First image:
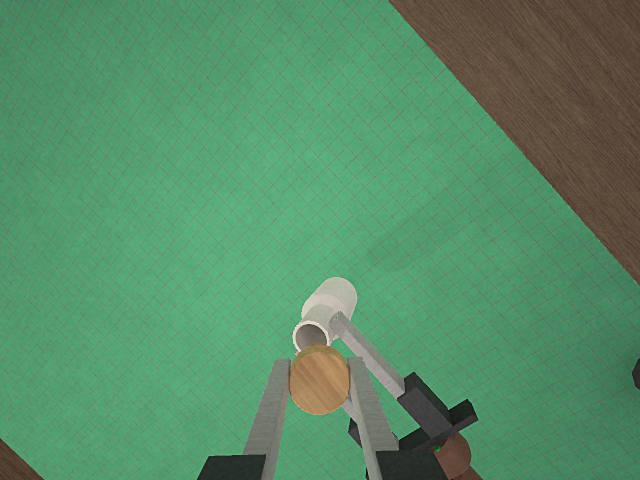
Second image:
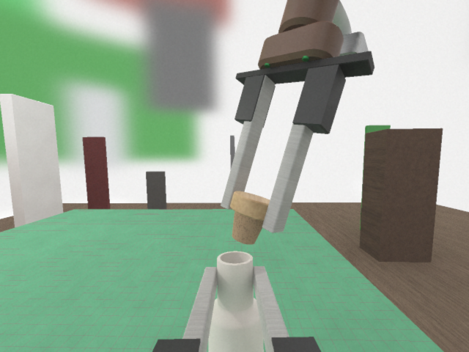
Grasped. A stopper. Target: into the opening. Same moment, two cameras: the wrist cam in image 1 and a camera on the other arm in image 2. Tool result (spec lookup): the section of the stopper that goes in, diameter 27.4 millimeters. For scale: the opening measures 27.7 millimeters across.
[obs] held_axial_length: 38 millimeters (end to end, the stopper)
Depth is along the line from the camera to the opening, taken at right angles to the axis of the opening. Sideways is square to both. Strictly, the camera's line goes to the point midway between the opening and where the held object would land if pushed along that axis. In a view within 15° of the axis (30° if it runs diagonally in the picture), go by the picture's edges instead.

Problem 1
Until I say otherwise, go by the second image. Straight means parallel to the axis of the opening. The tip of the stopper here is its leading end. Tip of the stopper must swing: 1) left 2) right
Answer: 2

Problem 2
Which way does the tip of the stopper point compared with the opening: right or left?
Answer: Left

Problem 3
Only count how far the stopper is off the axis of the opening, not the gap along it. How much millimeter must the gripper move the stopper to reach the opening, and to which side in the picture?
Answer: 7.8 mm to the left

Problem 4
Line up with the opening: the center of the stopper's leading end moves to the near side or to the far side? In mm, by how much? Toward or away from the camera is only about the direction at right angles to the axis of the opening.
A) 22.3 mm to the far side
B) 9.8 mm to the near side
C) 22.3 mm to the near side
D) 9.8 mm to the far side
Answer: D

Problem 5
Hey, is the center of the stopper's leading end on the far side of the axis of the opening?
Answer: No

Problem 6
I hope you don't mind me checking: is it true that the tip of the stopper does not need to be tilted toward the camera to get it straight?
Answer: No

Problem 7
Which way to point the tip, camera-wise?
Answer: Toward the camera.
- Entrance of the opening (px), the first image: [310, 339]
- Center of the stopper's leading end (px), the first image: [318, 356]
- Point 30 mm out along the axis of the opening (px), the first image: [298, 359]
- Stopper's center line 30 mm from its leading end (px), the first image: [319, 377]
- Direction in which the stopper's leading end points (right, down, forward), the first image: [-0.01, 0.00, 1.00]
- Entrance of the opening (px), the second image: [234, 257]
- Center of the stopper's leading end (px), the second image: [243, 238]
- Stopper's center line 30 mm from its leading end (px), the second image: [252, 206]
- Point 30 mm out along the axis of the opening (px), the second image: [234, 224]
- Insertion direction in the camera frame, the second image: [0.01, 1.00, -0.04]
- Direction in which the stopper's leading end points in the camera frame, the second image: [-0.27, 0.96, 0.06]
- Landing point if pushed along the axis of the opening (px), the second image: [243, 261]
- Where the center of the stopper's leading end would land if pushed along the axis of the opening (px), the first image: [325, 343]
